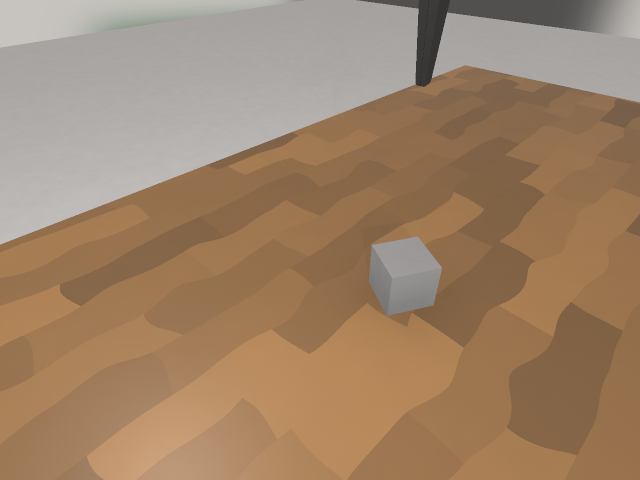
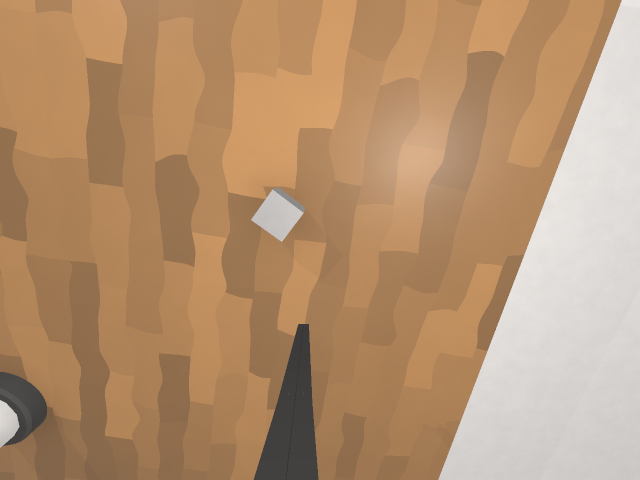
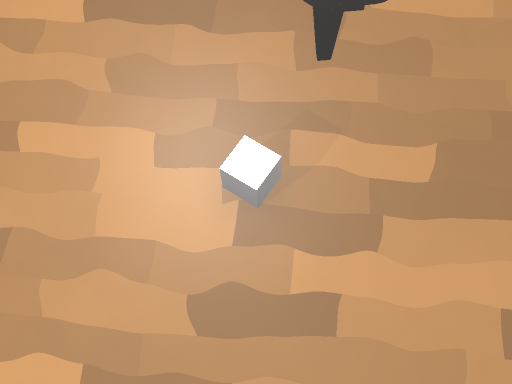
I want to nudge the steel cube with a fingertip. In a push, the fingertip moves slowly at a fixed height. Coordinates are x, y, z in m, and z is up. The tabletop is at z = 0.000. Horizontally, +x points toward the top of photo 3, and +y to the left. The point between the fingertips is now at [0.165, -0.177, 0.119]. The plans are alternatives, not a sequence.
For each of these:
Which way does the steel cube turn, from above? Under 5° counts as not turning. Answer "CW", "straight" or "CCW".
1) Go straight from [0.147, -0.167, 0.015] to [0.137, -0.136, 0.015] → CW
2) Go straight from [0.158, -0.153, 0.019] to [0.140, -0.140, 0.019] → CW
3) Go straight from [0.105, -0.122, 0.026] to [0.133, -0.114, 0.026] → CW
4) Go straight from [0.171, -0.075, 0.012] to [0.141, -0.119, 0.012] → straight
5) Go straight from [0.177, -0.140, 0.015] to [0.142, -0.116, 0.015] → CCW
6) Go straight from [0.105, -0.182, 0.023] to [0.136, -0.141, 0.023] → CCW
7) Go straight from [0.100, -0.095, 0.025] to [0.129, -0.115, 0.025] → CW
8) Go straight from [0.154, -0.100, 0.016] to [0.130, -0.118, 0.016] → CCW
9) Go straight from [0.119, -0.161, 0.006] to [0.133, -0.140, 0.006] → CCW
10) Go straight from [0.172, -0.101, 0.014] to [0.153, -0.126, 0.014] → CW
